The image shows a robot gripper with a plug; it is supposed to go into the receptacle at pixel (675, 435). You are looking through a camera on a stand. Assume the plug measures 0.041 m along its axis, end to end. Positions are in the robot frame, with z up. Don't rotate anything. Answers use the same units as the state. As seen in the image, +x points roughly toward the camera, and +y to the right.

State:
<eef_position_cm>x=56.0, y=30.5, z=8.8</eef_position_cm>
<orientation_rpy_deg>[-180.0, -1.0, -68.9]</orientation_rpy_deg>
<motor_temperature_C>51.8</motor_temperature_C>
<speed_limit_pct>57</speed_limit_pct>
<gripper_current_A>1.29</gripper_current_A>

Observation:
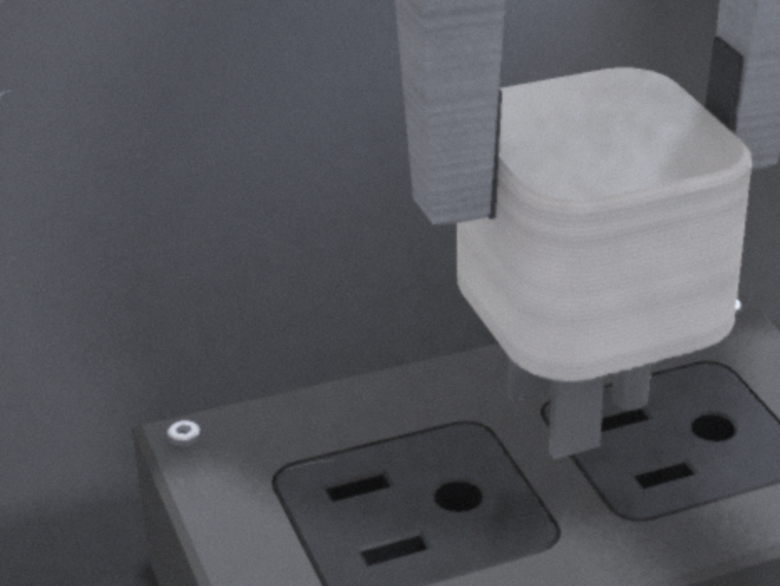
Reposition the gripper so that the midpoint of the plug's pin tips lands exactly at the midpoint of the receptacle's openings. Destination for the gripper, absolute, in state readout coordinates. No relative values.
x=55.4, y=31.8, z=7.9
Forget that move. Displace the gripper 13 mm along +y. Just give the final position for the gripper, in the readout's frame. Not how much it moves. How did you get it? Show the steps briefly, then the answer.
Now at x=56.0, y=30.5, z=8.8
Move by x=0.0, y=1.3, z=0.0
x: 56.0 + 0.0 = 56.0
y: 30.5 + 1.3 = 31.8
z: 8.8 + 0.0 = 8.8
Final answer: x=56.0, y=31.8, z=8.8
